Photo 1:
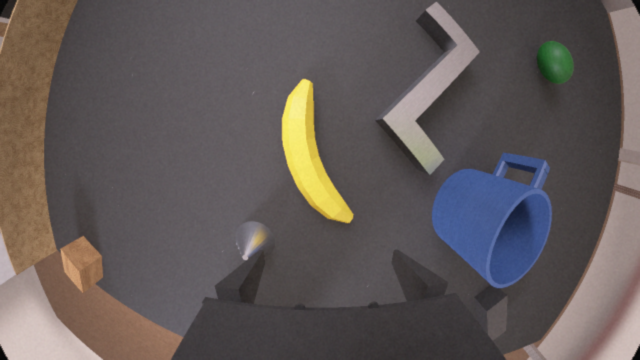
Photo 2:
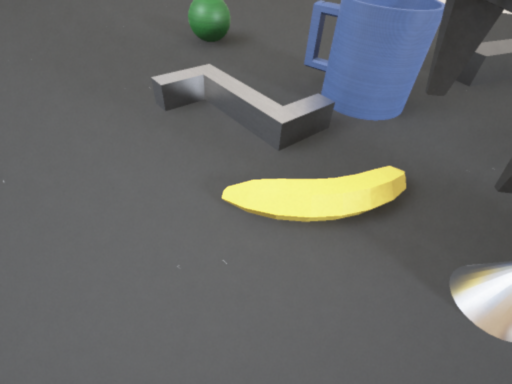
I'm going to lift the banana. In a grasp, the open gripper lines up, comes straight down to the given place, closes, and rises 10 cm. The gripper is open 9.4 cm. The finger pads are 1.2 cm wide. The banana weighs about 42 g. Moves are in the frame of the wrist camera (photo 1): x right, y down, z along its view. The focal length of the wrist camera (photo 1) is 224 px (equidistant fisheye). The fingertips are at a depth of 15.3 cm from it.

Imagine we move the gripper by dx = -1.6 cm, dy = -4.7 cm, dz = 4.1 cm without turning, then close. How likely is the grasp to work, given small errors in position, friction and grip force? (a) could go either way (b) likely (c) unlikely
b

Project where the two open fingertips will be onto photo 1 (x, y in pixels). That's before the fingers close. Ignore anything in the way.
[256, 189] and [363, 190]
